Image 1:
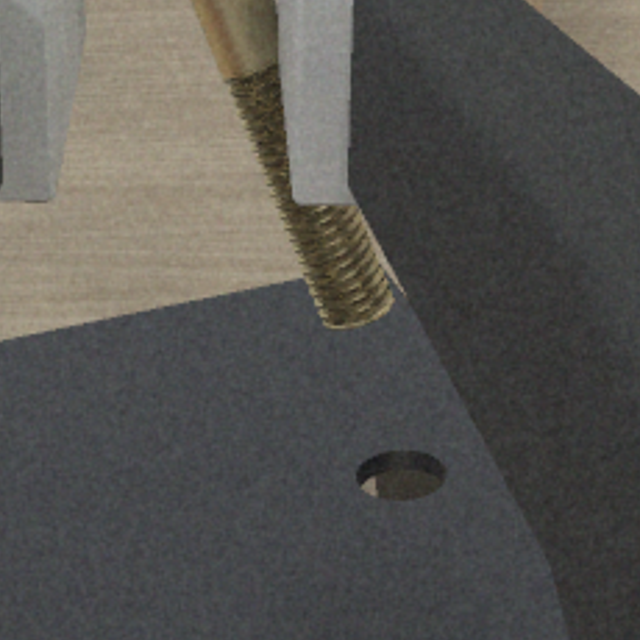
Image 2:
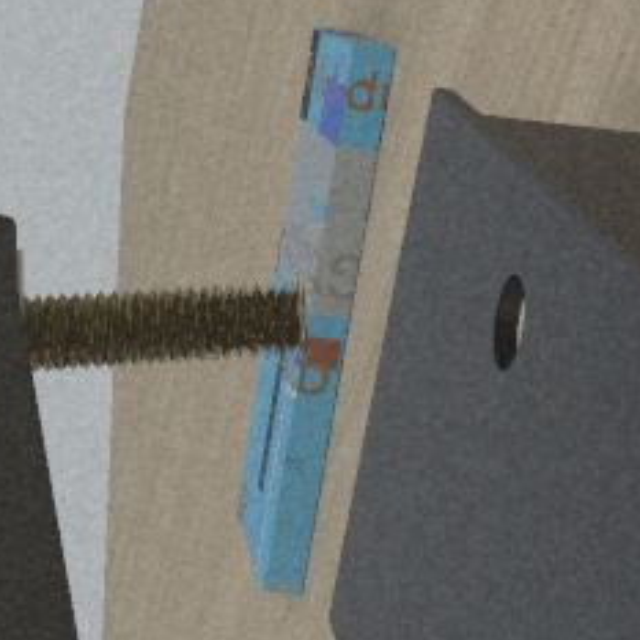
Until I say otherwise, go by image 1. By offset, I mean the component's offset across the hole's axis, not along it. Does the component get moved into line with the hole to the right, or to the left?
right
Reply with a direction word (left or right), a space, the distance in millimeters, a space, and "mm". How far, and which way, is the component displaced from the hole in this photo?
left 2.4 mm
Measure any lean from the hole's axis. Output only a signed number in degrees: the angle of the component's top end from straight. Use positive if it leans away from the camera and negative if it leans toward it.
4
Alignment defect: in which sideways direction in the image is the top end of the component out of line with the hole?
Left
